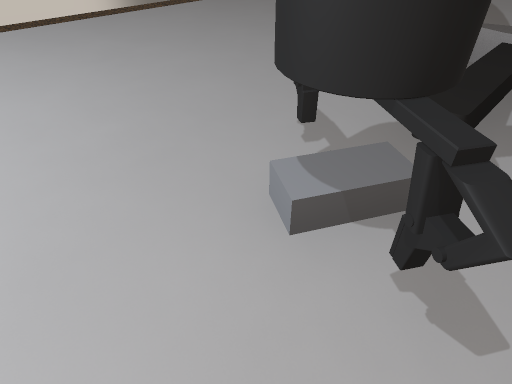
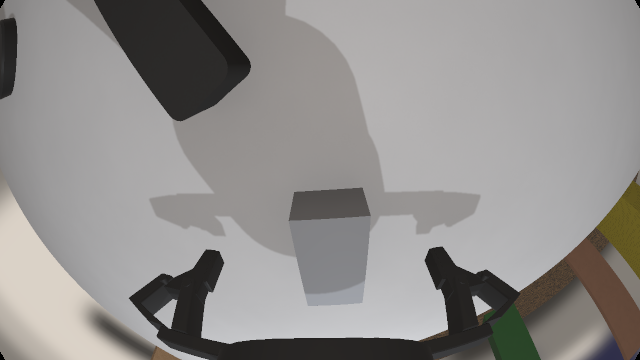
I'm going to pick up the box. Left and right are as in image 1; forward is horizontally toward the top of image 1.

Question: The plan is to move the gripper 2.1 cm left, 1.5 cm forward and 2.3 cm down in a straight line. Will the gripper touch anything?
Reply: Yes
